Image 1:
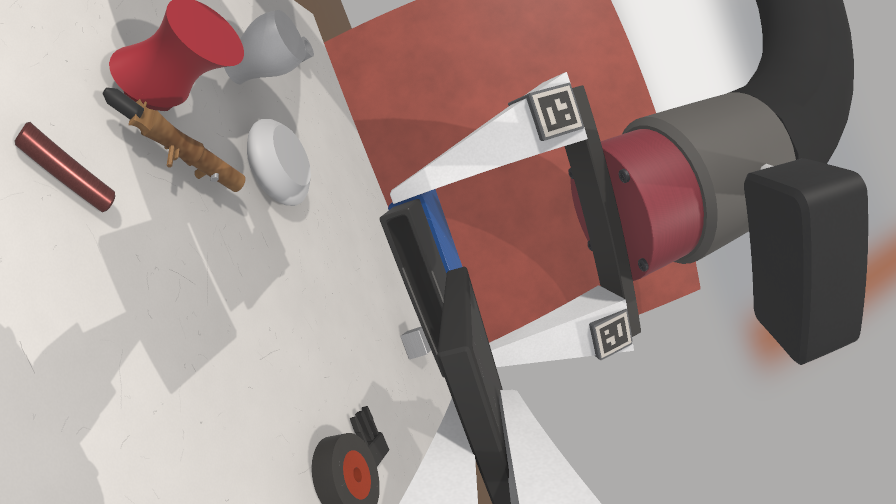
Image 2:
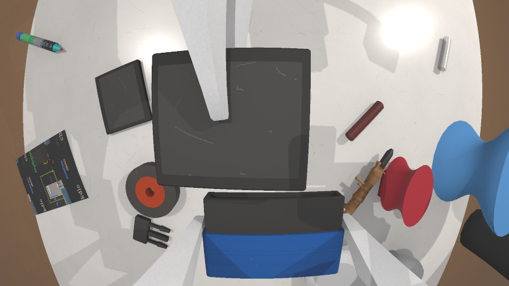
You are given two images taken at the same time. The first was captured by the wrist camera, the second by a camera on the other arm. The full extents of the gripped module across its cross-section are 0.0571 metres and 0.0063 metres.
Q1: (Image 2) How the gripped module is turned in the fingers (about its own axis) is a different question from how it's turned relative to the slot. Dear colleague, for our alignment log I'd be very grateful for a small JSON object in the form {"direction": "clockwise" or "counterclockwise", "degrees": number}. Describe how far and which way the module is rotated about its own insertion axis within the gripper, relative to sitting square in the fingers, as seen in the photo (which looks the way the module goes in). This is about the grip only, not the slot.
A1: {"direction": "counterclockwise", "degrees": 16}
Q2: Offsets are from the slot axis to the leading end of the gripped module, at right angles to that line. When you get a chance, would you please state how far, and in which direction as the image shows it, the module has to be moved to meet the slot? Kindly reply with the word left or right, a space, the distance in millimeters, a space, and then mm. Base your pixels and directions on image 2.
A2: right 18.5 mm
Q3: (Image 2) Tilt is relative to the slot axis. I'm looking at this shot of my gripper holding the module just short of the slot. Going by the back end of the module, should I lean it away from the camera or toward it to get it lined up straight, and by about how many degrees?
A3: Away from the camera, 6°
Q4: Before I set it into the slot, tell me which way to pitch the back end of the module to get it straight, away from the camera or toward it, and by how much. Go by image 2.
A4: Away from the camera by 6°
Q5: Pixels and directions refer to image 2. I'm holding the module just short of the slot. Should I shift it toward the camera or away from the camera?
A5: I should shift it away from the camera.
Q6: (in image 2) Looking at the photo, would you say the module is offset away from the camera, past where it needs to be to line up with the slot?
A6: No
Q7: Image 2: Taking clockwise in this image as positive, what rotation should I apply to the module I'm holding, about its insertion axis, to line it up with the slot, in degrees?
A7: -2°
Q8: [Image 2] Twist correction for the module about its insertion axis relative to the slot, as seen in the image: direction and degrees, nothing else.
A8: counterclockwise 2°
